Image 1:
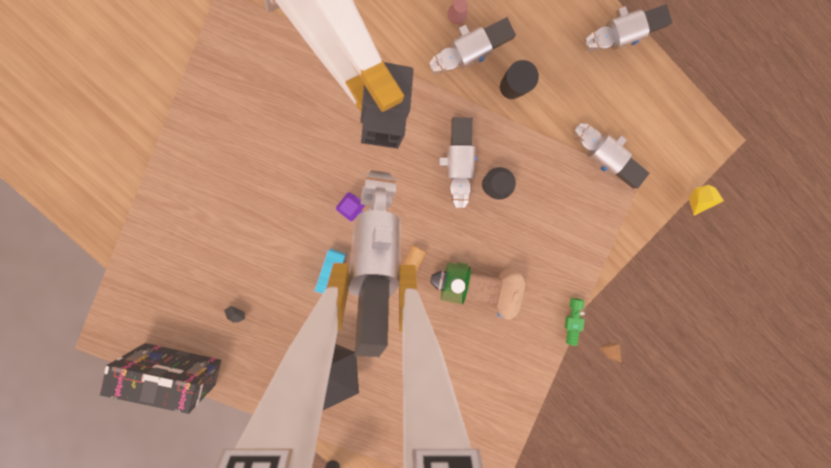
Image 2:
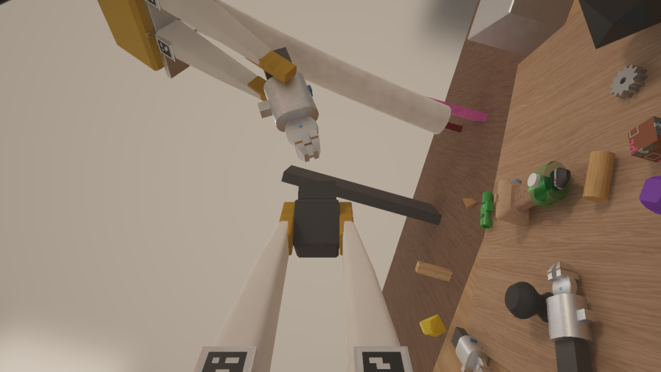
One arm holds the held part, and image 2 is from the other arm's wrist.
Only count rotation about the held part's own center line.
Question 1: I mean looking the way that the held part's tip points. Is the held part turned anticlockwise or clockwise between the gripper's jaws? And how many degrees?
11° clockwise
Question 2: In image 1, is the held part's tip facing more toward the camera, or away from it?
away
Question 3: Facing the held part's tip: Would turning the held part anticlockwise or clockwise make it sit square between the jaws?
clockwise
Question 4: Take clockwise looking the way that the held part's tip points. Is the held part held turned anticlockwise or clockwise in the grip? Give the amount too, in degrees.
11° clockwise
